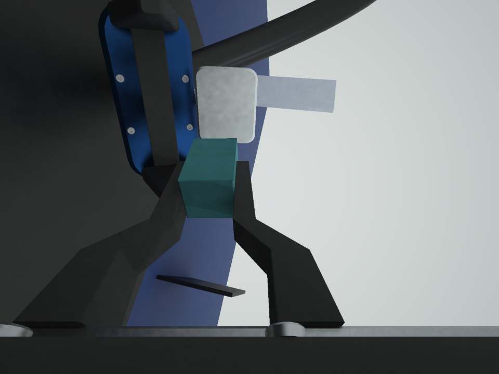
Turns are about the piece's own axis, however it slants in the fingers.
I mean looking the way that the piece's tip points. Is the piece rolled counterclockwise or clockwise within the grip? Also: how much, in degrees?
0°
